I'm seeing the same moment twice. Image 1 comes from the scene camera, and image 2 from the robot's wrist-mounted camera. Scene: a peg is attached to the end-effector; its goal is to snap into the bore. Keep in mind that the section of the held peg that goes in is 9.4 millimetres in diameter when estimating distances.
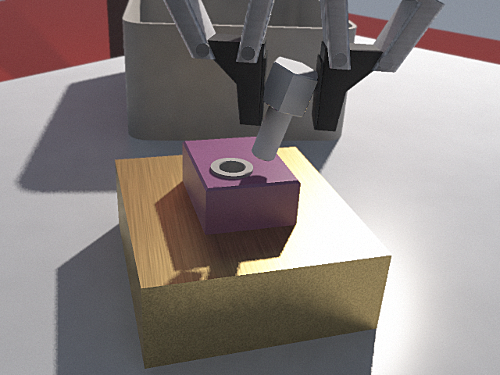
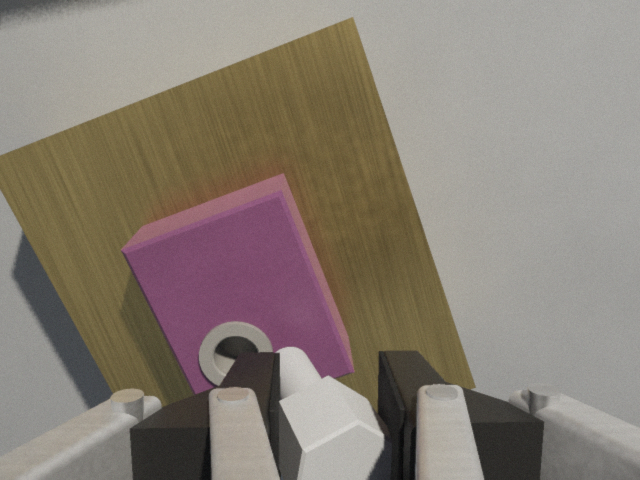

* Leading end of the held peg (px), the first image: [262, 155]
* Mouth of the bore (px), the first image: [232, 166]
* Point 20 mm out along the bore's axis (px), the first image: [234, 117]
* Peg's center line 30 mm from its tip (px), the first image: [291, 84]
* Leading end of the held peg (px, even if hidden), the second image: [286, 365]
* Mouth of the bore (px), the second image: [236, 357]
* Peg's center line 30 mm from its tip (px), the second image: [334, 449]
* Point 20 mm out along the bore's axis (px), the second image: [225, 409]
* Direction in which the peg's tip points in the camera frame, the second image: [-0.32, -0.28, 0.90]
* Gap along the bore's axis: 5.2 mm
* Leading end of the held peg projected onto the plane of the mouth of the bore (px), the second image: [287, 353]
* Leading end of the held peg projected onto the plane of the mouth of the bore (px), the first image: [261, 167]
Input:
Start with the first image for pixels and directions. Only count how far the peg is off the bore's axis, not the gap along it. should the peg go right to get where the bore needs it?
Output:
no
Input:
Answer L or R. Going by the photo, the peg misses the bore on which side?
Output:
R
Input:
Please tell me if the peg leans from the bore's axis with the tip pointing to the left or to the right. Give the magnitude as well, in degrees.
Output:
Left, 17 deg
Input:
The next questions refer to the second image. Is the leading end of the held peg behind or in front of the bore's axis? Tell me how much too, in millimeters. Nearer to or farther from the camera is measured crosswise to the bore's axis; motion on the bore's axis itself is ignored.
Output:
In front, 2.4 mm
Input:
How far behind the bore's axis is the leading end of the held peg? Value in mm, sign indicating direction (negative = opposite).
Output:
-2.4
